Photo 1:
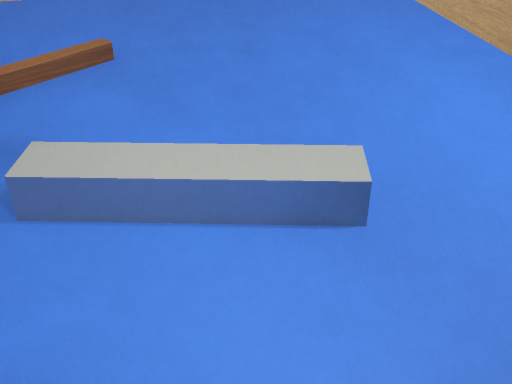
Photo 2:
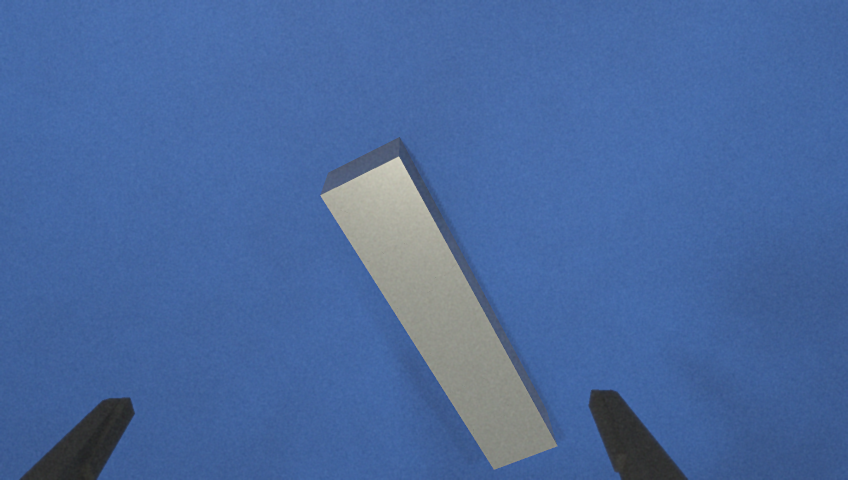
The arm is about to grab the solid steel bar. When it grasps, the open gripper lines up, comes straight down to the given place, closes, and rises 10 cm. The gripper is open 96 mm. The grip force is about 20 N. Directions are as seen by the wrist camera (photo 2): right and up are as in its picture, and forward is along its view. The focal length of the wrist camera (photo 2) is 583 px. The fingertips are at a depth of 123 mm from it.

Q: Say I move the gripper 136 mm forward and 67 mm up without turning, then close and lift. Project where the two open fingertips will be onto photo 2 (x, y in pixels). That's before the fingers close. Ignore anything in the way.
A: (286, 166) and (502, 164)

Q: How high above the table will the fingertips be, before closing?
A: 21 mm

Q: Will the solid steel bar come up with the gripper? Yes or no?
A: No
